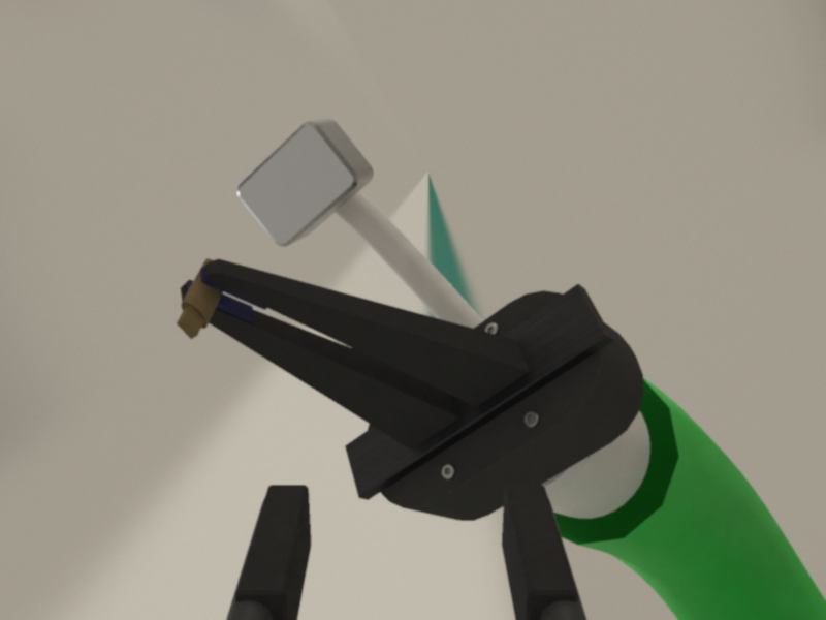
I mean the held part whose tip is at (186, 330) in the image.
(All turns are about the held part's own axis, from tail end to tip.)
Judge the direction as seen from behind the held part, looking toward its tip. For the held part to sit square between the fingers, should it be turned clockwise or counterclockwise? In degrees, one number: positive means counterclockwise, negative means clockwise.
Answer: -9
